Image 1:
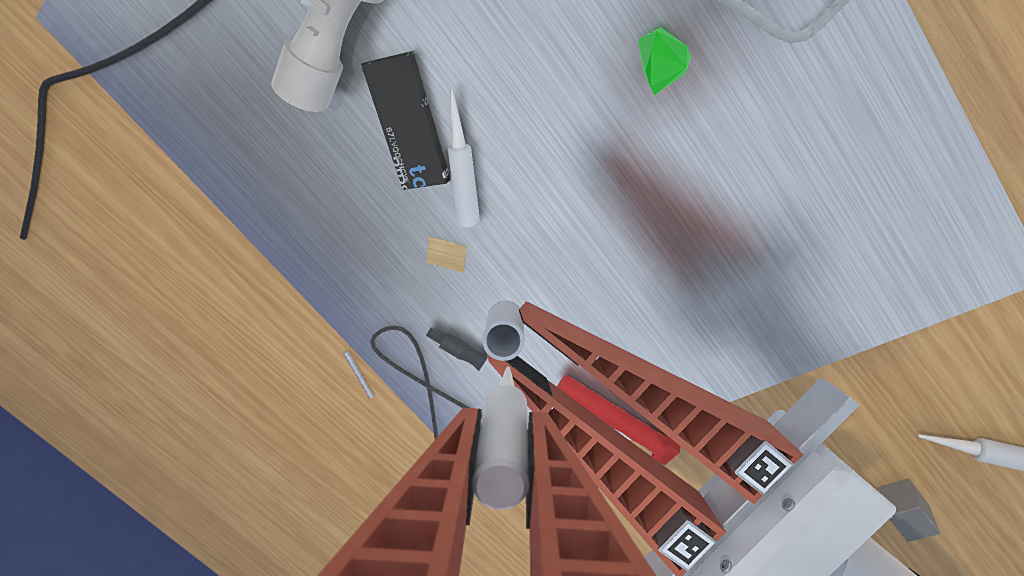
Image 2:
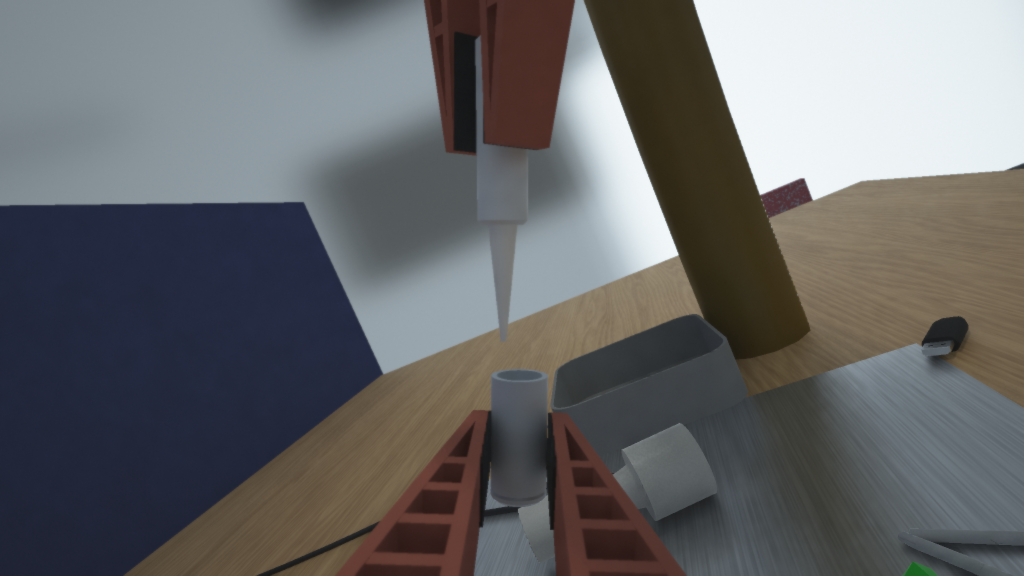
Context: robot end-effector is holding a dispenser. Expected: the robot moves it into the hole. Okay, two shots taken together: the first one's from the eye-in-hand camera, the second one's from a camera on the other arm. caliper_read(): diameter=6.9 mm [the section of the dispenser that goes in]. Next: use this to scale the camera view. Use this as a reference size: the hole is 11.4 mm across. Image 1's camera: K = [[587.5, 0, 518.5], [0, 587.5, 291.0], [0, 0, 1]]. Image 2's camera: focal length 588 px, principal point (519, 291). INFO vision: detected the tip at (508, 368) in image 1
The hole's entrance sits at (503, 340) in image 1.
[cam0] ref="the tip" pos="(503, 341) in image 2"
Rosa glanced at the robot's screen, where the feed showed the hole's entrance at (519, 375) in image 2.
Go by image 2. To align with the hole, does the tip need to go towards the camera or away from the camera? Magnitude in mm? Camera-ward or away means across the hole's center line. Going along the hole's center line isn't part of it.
away, 5 mm
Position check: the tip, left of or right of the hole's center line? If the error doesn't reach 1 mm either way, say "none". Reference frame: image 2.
left
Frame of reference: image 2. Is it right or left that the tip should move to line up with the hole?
right
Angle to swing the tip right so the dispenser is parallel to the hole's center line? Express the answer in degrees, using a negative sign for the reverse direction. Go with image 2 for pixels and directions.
-1
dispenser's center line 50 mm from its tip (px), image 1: (503, 441)
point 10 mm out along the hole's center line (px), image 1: (502, 349)
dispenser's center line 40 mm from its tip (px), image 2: (502, 170)
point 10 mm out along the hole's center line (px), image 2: (519, 335)
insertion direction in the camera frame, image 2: [-0.01, 1.00, 0.09]
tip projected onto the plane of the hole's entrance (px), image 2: (503, 380)
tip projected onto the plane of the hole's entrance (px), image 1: (508, 359)
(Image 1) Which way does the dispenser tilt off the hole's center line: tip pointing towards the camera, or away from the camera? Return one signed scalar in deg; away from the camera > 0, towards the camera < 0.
-1
